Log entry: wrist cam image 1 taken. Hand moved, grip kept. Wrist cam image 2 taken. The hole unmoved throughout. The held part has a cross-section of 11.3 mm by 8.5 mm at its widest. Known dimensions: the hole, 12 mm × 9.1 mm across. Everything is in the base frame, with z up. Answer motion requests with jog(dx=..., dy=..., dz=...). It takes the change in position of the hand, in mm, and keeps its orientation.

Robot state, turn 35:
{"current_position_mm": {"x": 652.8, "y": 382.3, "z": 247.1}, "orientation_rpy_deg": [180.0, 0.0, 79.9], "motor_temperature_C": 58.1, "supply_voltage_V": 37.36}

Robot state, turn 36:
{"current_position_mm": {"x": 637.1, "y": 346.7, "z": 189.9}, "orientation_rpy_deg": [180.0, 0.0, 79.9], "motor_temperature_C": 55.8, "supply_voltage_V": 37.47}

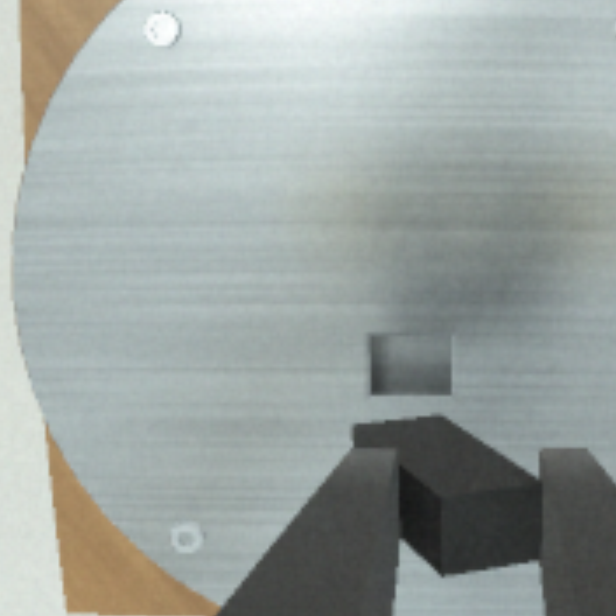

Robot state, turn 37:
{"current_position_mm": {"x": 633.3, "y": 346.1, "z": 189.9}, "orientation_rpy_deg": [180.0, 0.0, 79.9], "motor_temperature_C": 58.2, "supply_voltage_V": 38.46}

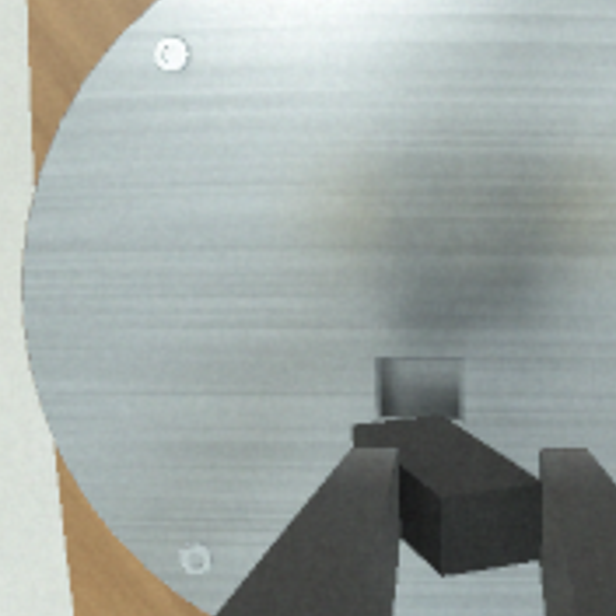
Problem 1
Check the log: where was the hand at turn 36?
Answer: {"x": 637.1, "y": 346.7, "z": 189.9}

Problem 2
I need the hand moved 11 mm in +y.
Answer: jog(dx=0.0, dy=11.0, dz=0.0)
